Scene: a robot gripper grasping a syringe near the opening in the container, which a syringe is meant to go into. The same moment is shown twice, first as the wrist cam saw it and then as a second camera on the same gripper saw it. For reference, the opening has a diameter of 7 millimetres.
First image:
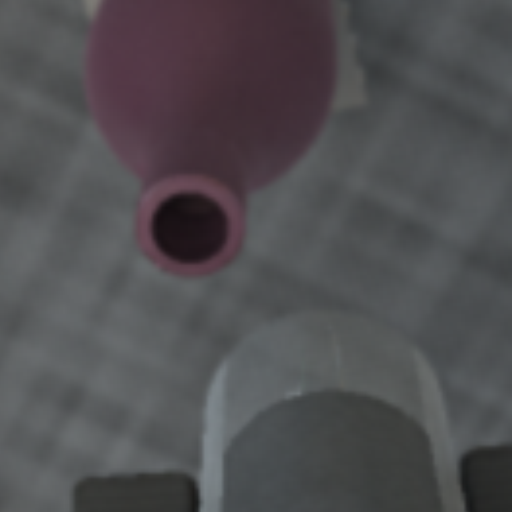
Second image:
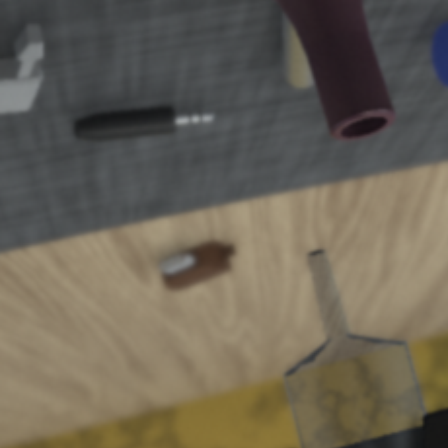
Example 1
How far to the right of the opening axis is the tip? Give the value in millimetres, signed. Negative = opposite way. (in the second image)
-12
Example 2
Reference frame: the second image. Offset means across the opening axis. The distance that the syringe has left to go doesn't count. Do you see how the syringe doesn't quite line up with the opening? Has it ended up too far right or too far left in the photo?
It's ended up too far left.
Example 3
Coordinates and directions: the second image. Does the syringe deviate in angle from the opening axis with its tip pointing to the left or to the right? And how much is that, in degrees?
right, 1°
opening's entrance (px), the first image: x=189, y=227
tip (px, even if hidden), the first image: x=317, y=335
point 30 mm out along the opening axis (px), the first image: x=170, y=378
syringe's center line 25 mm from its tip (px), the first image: x=329, y=481
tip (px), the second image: x=316, y=252
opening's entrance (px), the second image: x=364, y=127
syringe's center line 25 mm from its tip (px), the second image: x=362, y=427
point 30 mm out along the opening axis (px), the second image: x=424, y=326
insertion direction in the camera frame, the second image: [-0.26, -0.95, 0.18]
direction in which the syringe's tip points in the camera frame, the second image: [-0.25, -0.96, 0.15]
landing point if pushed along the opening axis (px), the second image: x=286, y=147
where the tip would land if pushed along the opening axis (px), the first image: x=315, y=259
